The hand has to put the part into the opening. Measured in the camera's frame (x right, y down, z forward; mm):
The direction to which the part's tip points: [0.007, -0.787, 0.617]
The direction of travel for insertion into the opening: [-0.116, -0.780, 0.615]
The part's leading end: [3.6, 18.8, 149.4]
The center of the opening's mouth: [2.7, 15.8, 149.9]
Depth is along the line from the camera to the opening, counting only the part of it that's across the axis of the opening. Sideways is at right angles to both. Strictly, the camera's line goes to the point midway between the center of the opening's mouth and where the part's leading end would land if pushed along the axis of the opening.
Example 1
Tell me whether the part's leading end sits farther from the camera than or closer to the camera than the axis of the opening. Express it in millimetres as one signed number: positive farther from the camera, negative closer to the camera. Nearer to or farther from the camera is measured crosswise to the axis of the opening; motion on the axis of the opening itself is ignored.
1.5
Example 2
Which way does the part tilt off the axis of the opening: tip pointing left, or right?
right
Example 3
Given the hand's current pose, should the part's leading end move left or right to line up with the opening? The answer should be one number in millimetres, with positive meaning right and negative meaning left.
-0.5
